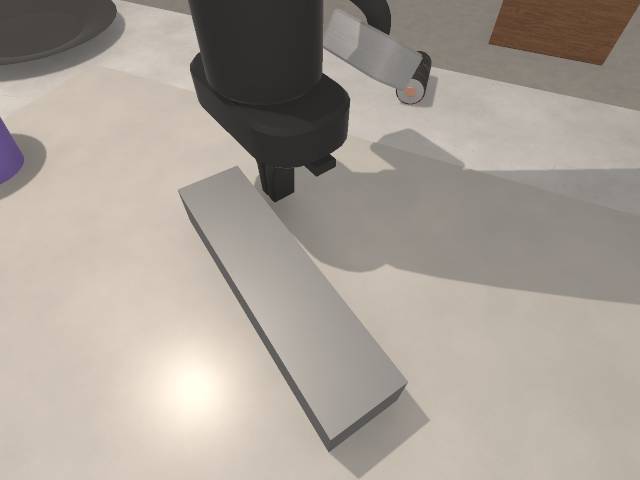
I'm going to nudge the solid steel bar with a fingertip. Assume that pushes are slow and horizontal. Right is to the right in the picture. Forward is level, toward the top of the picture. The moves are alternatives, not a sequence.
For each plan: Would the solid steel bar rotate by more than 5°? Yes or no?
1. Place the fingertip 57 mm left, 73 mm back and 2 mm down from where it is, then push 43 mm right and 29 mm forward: Yes
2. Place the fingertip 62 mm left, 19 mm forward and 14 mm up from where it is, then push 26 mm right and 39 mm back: No
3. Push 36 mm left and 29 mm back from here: Yes
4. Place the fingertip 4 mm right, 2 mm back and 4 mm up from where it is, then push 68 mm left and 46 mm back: Yes
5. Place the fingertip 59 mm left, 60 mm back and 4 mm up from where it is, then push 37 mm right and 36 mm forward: Yes
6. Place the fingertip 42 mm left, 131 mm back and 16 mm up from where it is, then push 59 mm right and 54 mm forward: Yes
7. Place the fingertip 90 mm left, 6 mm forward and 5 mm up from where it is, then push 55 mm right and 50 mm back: No
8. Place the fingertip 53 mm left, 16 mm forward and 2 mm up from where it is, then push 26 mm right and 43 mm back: No
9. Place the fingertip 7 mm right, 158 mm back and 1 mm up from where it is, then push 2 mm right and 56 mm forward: Yes
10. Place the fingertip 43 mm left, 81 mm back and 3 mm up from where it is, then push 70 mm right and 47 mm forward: Yes
